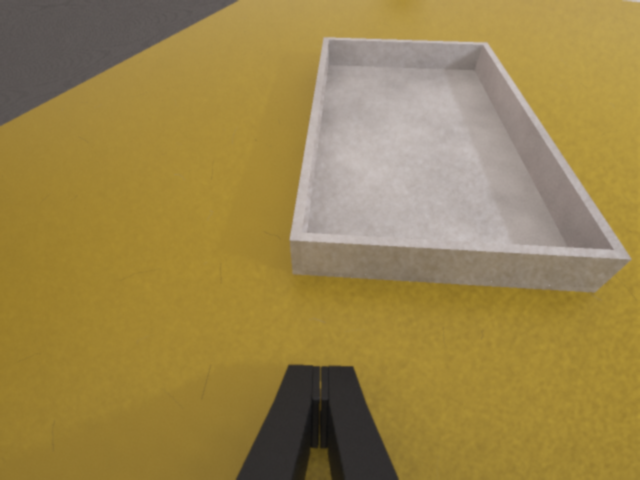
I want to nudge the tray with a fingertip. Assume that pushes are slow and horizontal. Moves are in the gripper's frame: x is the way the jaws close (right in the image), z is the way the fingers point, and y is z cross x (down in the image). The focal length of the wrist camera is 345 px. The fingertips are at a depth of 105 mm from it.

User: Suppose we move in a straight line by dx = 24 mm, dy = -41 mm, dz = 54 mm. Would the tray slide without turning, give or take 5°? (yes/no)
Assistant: yes

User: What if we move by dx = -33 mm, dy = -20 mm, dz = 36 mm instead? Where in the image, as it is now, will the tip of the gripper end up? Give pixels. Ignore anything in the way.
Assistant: (240, 282)

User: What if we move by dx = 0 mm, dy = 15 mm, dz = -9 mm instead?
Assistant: (318, 453)

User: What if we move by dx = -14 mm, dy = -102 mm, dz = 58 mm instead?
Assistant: (293, 76)
